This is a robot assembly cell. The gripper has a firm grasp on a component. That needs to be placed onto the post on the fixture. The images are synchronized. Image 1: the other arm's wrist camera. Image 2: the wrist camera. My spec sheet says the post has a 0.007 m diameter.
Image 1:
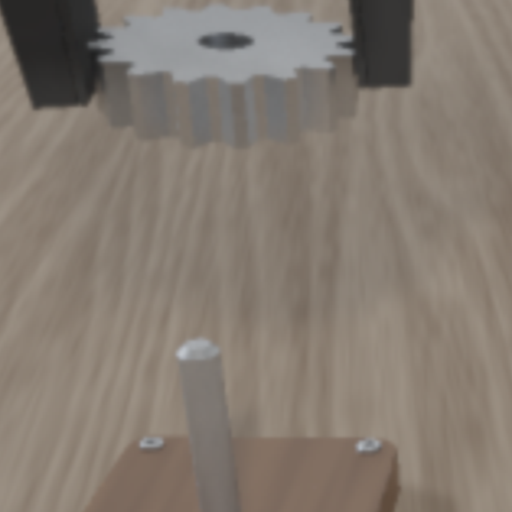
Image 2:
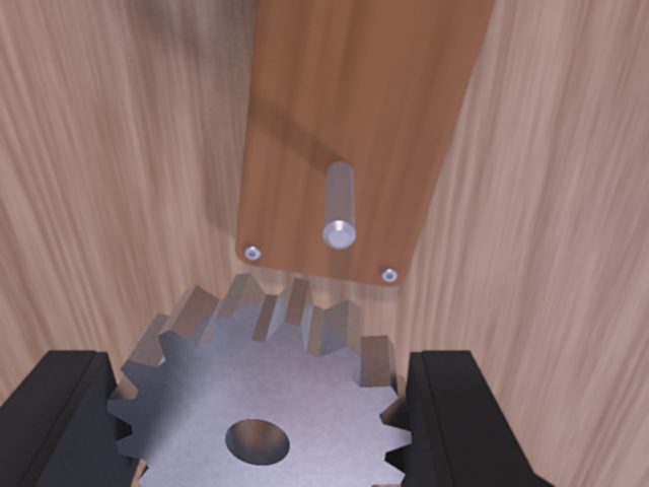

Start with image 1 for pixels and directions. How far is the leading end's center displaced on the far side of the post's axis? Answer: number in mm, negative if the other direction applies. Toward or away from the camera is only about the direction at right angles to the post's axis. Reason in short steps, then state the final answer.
Image 1: leading end at (231, 104), post at (197, 344)
Image 2: leading end at (270, 388), post at (339, 238)
Let g be the gap along the axis, d the offset away from image 1's camera, and s the offset to the right in image 1
s ≈ 10.1 mm
In image 1 it looks 36.8 mm out along the axis: 0.92 g + 0.38 d - 0.01 s = 36.8
In image 2 it looks 22.5 mm out along the axis: 0.52 g + 0.85 d + 0.09 s = 22.5
Solving: g = 39.6 mm, d = 1.2 mm
Answer: +1.2
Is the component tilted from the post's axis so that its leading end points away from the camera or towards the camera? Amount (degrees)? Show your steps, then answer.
If it were straight, the component would be seen about 76° from end-on
It's seen about 71° from end-on
Its tail end leans 76 - 71 = 5° towards the camera, so its leading end points away from the camera
Answer: away, 5°
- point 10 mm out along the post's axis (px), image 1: (189, 288)
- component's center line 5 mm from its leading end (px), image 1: (228, 72)
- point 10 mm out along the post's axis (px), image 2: (338, 264)
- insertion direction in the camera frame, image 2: [0.03, -0.53, 0.85]
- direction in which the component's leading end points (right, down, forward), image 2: [0.07, -0.45, 0.89]
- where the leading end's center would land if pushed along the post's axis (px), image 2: (293, 247)
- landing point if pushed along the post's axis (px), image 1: (258, 335)
